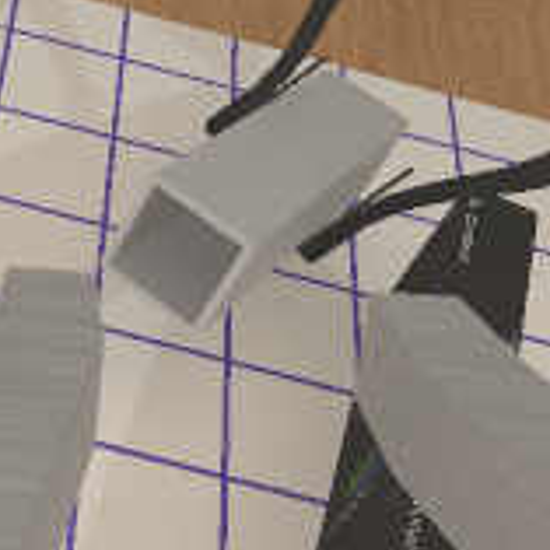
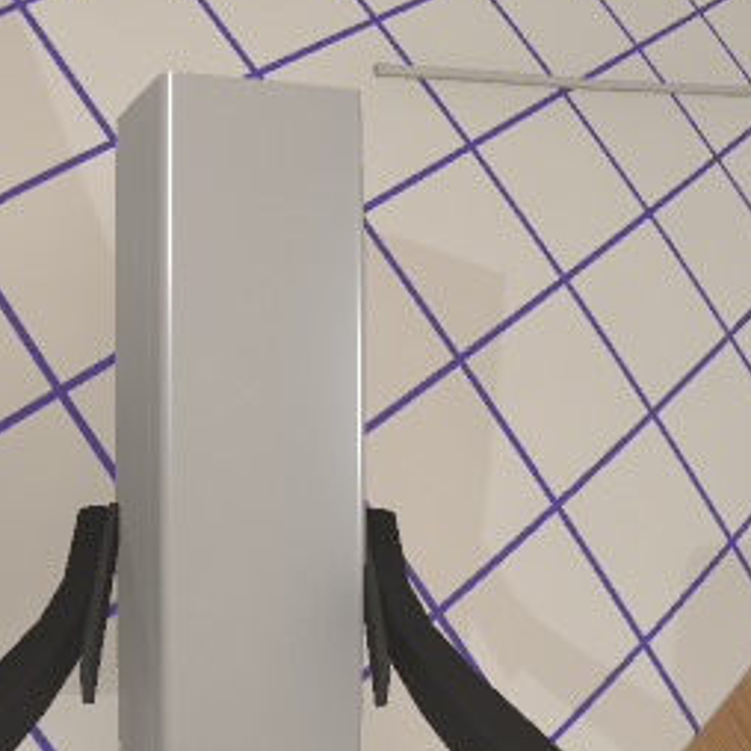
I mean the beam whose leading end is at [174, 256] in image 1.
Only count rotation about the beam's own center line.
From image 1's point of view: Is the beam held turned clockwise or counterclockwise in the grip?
Counterclockwise

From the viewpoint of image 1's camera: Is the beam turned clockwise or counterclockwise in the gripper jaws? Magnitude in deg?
19° counterclockwise

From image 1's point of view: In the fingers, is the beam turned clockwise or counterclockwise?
Counterclockwise
